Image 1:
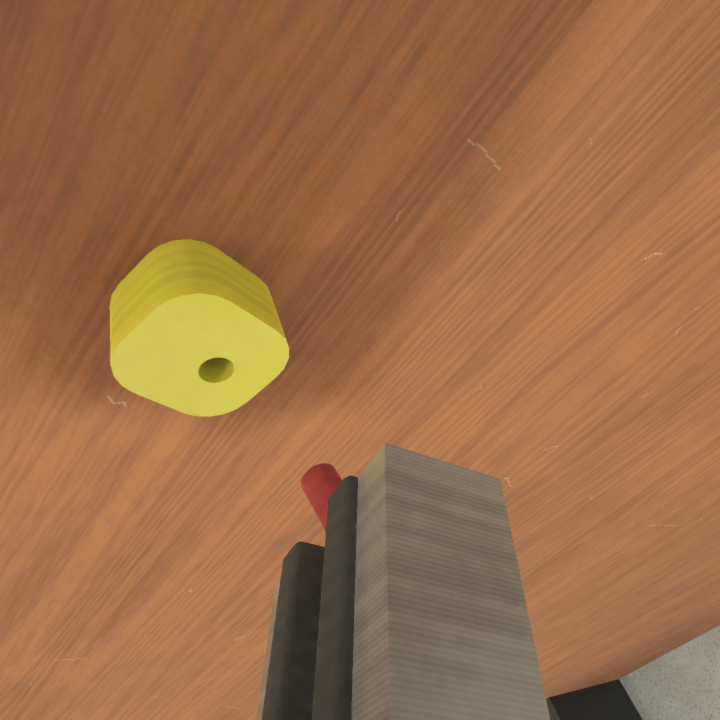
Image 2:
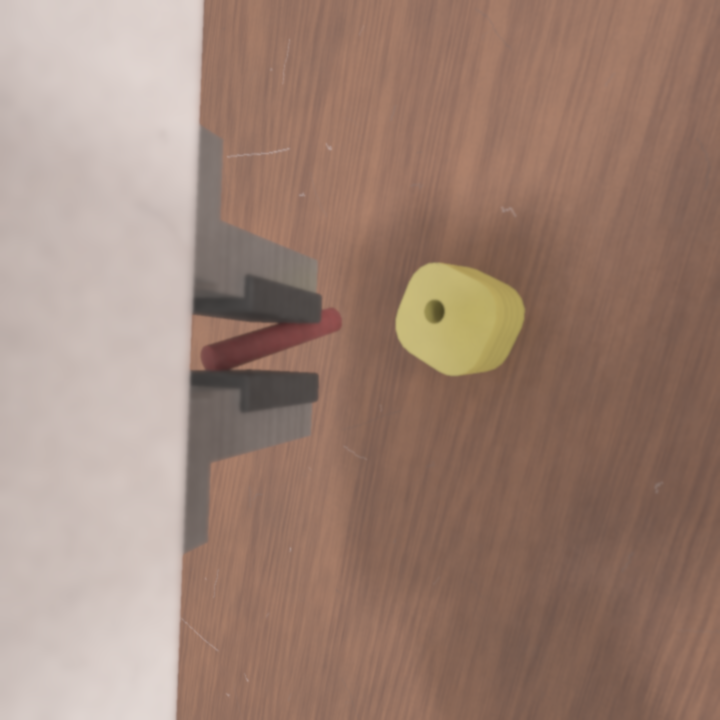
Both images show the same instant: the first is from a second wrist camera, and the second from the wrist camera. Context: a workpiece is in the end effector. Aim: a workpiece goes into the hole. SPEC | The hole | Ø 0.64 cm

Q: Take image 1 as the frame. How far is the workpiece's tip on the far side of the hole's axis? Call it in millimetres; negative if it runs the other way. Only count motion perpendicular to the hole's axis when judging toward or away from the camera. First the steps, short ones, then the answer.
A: Image 1: tip at (317, 476), hole at (216, 370)
Image 2: tip at (334, 319), hole at (434, 311)
Let g be the gap along the axis, d the offset away from image 1's camera, and s the offset to the right in image 1
s ≈ 11.7 mm
In image 1 it looks 19.6 mm out along the axis: 0.71 g + 0.7 d - 0.06 s = 19.6
In image 2 it looks 2.4 mm across the axis (down is positive): -0.87 d + 0.48 s = 2.4
Solving: g = 24.9 mm, d = 3.7 mm
So: 3.7
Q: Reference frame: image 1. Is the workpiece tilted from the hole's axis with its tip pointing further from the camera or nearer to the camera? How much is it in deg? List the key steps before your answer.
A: Tip at (317, 476)
10 mm back along its center line: (344, 521)
If it were straight, that would be at (335, 532)
The difference has a component of 5.9 px nearer to the camera
At about 3.15 px/mm, that's 5.9 / 3.15 = 1.9 mm
Its tail end leans asin(1.9 / 10) = 11° that way, so its tip points further from the camera
So: Further, 11°
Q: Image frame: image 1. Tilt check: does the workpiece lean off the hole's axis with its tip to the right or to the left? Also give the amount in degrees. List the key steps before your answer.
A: Tip at (317, 476)
10 mm back along its center line: (344, 521)
If it were straight, that would be at (335, 532)
The difference has a component of 10.7 px to the right
At about 6.87 px/mm, that's 10.7 / 6.87 = 1.6 mm
Its tail end leans asin(1.6 / 10) = 9° that way, so its tip points to the left
So: Left, 9°
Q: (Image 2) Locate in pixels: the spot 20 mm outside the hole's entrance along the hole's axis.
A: (386, 310)
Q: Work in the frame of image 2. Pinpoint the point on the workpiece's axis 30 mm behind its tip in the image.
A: (228, 354)
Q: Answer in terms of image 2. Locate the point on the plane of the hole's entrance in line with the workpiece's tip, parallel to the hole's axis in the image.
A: (396, 319)
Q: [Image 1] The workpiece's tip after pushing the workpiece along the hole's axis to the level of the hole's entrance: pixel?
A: (283, 368)
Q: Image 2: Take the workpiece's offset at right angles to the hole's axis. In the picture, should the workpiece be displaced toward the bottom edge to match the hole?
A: No
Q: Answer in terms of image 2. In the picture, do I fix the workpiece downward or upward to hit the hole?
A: Fix it upward in the picture.
